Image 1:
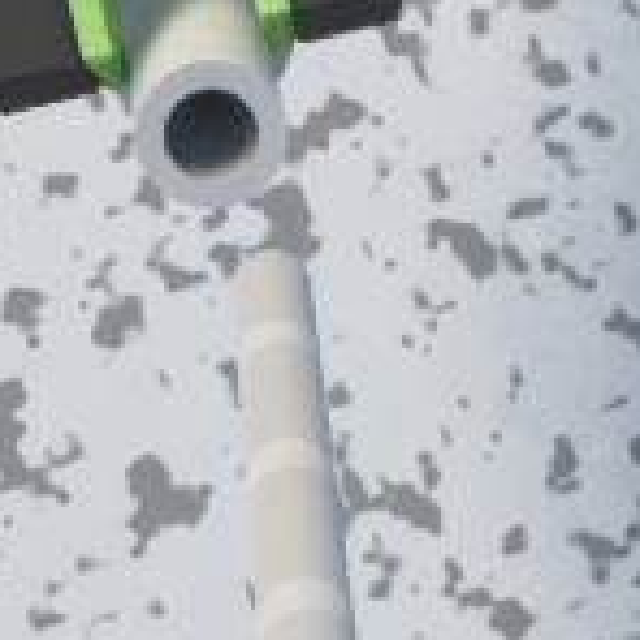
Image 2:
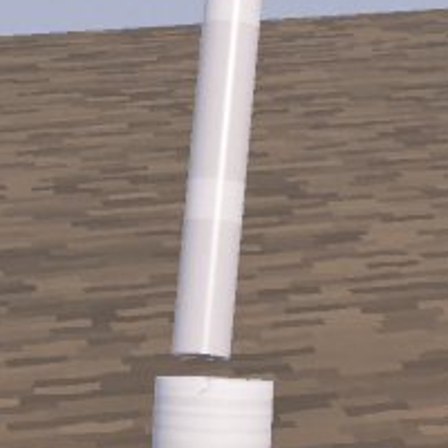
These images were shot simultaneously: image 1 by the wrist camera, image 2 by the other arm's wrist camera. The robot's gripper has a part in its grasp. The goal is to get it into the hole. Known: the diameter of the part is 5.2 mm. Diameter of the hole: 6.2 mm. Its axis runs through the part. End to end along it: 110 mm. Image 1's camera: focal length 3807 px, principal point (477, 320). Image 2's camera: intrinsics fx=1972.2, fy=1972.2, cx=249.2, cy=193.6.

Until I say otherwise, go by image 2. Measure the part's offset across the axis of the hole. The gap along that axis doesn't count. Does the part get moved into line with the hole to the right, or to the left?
right
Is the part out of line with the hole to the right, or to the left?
left
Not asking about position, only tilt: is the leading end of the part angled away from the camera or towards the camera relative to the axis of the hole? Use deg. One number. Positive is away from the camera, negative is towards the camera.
-6
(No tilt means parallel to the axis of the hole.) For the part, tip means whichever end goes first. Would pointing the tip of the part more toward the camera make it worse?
Yes
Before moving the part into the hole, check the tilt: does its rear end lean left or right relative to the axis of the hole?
Right
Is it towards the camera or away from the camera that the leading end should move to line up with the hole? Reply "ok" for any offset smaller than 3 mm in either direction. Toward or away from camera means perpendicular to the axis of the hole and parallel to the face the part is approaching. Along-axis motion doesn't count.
Towards
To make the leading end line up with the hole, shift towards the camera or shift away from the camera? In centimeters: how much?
Towards, 1.05 cm
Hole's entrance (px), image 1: (211, 135)
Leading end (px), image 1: (271, 287)
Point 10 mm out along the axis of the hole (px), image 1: (217, 171)
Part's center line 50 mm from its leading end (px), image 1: (306, 633)
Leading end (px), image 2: (200, 355)
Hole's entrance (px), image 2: (214, 379)
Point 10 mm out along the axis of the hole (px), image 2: (220, 259)
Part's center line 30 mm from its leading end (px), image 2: (230, 30)
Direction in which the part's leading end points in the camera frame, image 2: [-0.09, 0.98, -0.17]
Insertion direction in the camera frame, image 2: [-0.05, 1.00, -0.07]
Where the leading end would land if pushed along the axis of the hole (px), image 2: (199, 374)
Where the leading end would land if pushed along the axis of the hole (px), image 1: (269, 280)
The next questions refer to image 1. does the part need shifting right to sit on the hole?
no
